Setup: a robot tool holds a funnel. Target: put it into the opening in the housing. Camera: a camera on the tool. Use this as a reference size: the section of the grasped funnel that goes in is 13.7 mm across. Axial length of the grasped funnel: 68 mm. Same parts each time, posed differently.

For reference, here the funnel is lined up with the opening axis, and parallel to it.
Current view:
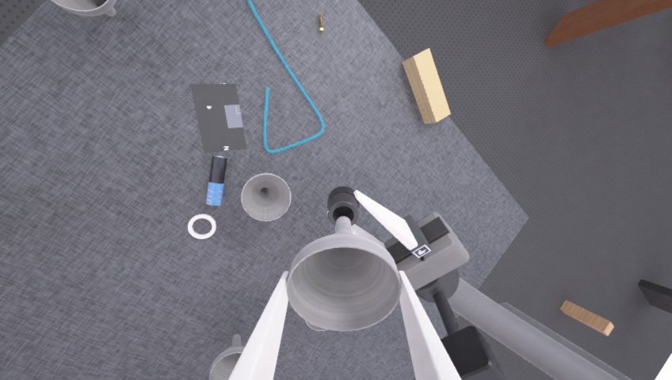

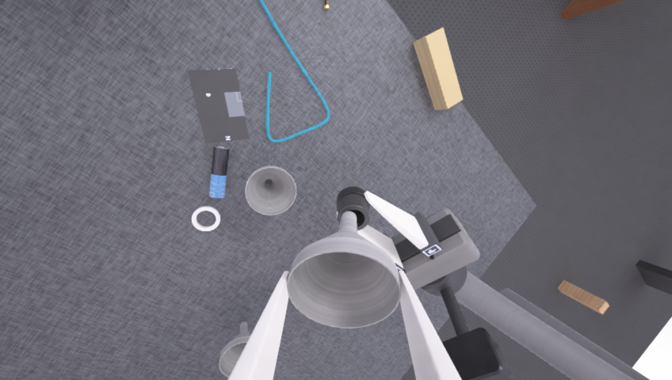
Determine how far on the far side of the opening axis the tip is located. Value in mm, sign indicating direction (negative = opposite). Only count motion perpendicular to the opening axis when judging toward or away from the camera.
-3.0
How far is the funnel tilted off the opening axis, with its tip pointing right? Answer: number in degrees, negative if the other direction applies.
+3.4
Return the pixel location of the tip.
(349, 217)
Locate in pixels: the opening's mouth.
(353, 218)

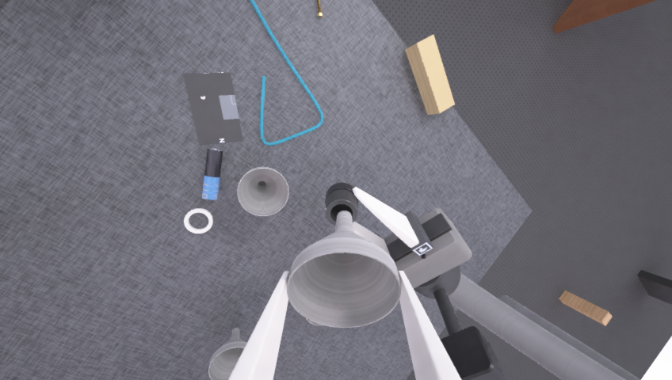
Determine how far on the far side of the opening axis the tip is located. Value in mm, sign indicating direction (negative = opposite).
+0.3
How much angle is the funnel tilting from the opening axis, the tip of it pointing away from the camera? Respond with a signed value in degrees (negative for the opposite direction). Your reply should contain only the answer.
-3.0
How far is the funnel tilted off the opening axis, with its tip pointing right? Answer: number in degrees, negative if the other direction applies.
+0.4
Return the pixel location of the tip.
(344, 216)
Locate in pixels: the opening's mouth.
(341, 213)

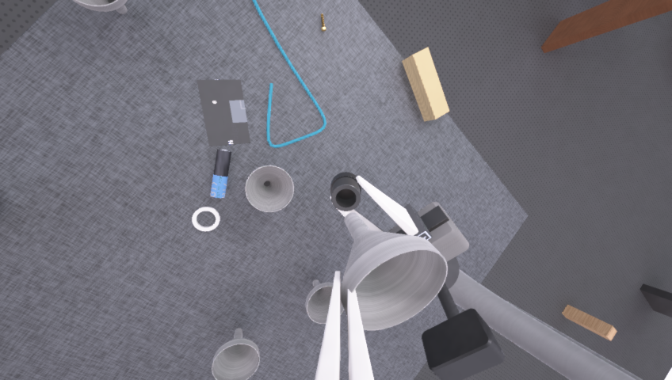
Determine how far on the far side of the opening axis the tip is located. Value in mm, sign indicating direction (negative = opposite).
+4.1
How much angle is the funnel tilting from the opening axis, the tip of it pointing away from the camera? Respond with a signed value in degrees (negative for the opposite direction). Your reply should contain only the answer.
-8.5
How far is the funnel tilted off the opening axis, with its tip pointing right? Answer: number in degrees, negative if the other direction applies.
-19.5
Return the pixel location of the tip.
(351, 218)
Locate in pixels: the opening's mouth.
(346, 198)

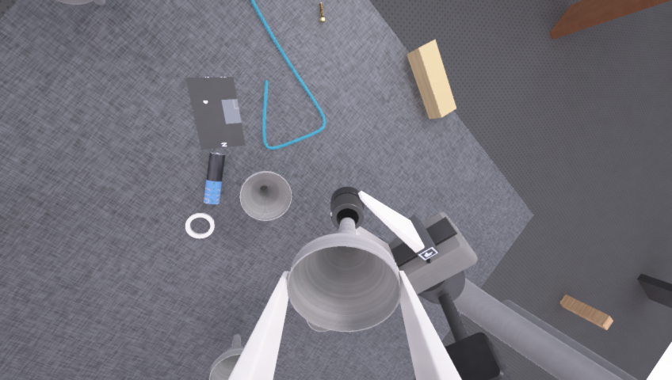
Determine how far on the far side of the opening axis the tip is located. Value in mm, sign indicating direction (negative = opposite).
+4.9
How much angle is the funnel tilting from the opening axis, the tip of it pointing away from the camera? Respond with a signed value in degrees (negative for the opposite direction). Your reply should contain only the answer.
+2.5
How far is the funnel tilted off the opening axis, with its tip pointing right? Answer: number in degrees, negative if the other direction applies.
+2.8
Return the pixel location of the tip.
(347, 223)
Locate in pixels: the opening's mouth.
(347, 218)

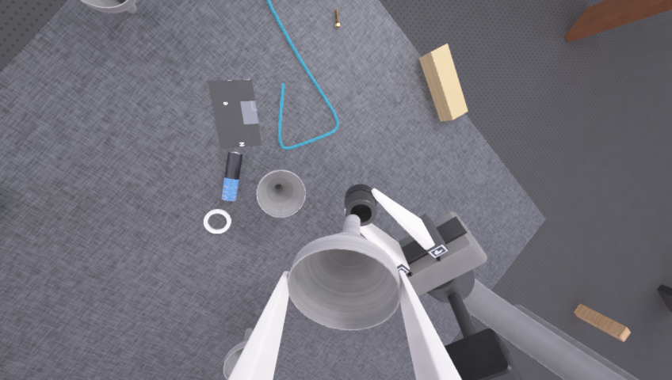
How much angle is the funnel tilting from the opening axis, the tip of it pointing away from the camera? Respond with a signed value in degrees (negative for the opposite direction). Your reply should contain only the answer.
-1.1
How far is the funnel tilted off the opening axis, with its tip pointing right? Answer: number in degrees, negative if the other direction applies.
+4.4
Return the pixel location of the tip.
(352, 220)
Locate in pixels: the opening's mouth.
(361, 213)
